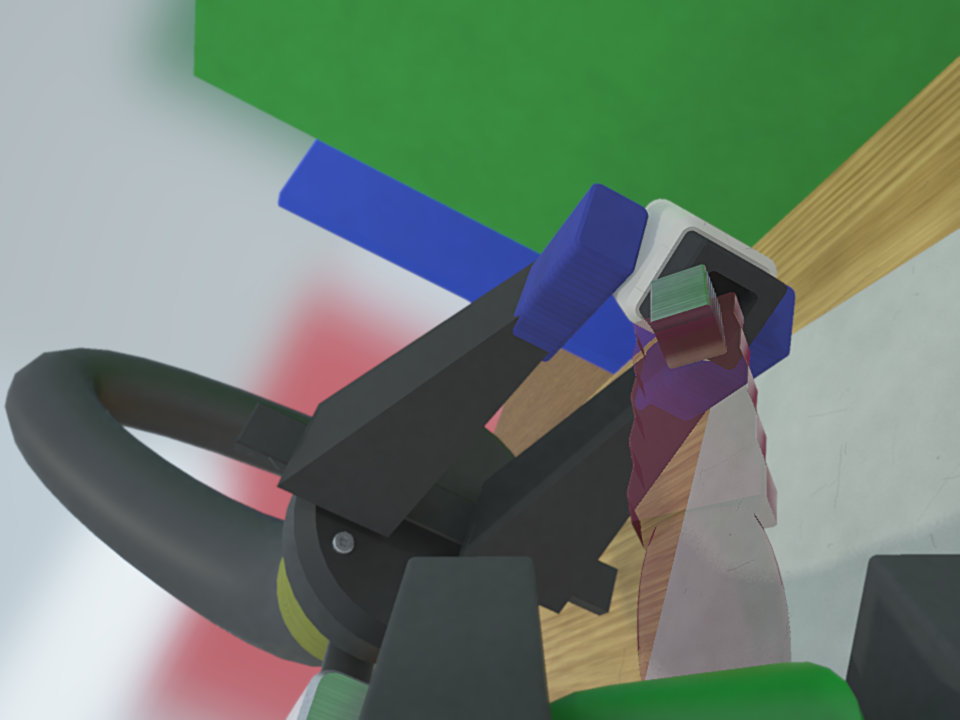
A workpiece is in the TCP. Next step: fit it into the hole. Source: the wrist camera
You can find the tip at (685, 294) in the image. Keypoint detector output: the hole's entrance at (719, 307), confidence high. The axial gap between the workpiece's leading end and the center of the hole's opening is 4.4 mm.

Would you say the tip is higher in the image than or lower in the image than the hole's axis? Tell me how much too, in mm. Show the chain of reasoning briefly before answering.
Tip at (685, 294), hole at (719, 307)
Gap along the axis ≈ 4.4 mm
Pushed straight in, it lands at (675, 284)
Its miss has a component of 23.4 px toward the top of the picture
Scale that way ≈ 8.8 px/mm
Offset = 23.4 / 8.8 = 2.7 mm
Answer: Higher, 2.7 mm

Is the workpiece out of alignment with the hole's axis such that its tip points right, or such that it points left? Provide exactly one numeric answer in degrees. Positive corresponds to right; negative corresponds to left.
11

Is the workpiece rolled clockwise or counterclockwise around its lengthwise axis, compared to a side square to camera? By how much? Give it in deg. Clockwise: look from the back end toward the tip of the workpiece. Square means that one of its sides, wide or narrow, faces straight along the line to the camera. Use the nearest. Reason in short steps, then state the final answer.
Across its tip, its midline runs from (659, 302) to (712, 285)
Square to the camera, that would run from (657, 296) to (714, 291)
So it's rolled about 15° counterclockwise
Answer: Counterclockwise, 15 degrees

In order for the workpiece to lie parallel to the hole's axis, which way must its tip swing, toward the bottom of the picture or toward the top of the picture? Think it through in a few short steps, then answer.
Tip at (685, 294)
30 mm back along its center line: (699, 487)
If it were straight, that would be at (796, 401)
The difference has a component of 95.2 px toward the bottom of the picture
At about 12.88 px/mm, that's 95.2 / 12.88 = 7.4 mm
Its back end leans asin(7.4 / 30) = 14° that way, so its tip points toward the top of the picture
Answer: Down
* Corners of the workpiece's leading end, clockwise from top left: (649, 280), (704, 262), (721, 308), (668, 324)
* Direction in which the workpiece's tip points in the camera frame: [0.18, -0.54, 0.82]
